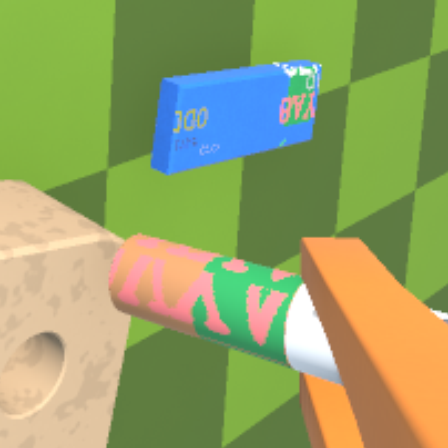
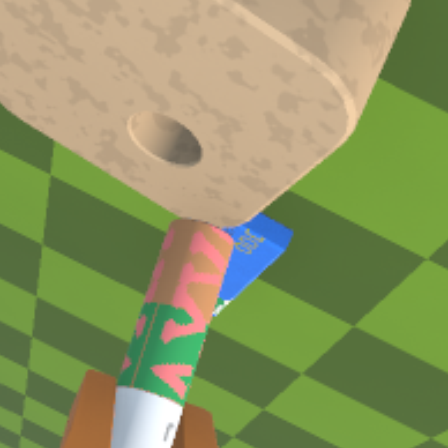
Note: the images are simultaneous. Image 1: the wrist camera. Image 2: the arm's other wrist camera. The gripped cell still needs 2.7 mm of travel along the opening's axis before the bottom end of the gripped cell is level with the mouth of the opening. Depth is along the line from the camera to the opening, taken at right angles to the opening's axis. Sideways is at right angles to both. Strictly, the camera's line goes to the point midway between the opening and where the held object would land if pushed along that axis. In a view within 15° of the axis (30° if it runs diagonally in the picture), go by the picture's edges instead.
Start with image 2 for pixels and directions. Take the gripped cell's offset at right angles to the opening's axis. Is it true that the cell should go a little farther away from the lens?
No
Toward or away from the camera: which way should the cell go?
Toward the camera
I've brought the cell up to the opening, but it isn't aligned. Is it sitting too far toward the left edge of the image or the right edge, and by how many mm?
The right edge, 11 mm
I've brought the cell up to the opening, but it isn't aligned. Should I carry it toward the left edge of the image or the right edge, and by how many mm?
The left edge, 11 mm
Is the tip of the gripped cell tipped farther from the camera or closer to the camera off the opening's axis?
Closer
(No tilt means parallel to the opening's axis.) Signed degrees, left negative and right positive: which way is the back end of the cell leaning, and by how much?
+9°
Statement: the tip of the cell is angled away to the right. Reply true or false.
false
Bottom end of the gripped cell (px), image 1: [131, 272]
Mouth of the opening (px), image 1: [33, 375]
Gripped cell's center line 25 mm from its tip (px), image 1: [289, 319]
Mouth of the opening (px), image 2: [164, 140]
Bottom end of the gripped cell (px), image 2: [202, 232]
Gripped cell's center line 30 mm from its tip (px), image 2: [143, 415]
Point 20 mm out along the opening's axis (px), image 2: [102, 254]
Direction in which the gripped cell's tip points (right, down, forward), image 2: [0.30, -0.93, 0.23]
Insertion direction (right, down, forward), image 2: [0.41, -0.83, 0.37]
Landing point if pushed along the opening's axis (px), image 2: [209, 218]
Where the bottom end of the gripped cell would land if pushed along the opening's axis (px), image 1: [118, 264]
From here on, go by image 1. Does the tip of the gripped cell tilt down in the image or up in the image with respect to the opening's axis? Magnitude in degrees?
Down, 12°
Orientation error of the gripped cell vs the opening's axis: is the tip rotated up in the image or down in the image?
Down
